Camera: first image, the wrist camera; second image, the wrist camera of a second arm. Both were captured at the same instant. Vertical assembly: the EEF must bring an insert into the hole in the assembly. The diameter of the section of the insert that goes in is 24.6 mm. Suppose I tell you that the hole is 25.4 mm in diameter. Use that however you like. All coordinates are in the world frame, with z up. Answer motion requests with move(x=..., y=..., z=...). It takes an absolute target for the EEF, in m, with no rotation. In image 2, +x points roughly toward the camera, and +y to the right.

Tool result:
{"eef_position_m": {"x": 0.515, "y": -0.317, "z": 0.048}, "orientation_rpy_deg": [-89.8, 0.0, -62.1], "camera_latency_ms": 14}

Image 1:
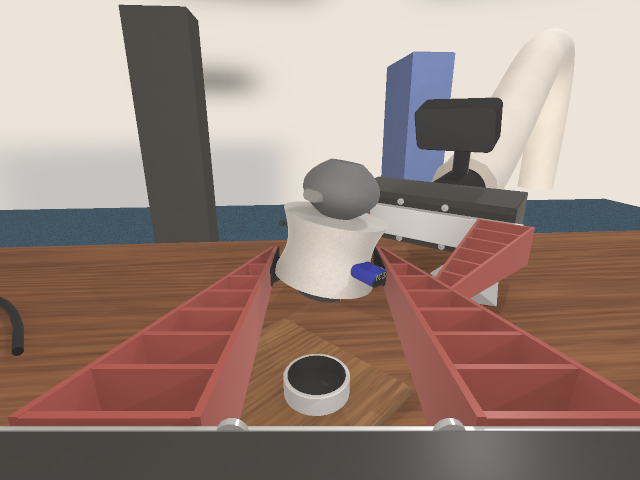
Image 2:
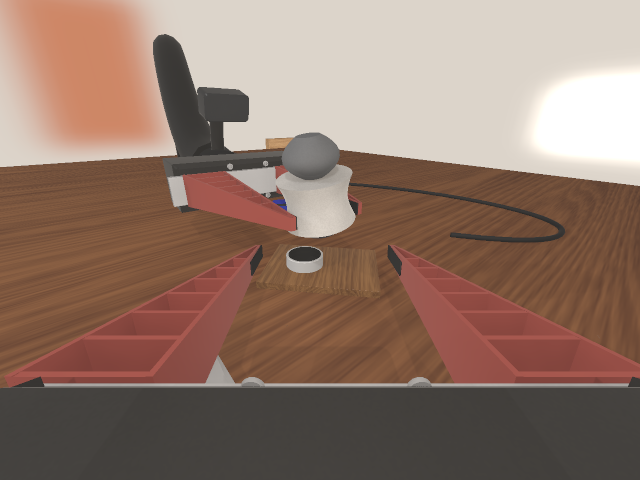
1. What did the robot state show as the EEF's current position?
{"x": 0.515, "y": -0.317, "z": 0.048}

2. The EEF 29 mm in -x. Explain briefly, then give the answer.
Now at {"x": 0.515, "y": -0.317, "z": 0.048}
Move by {"x": -0.029, "y": 0.000, "z": 0.000}
x: 0.515 - 0.029 = 0.486
y: -0.317 + 0.000 = -0.317
z: 0.048 + 0.000 = 0.048
So: move(x=0.486, y=-0.317, z=0.048)
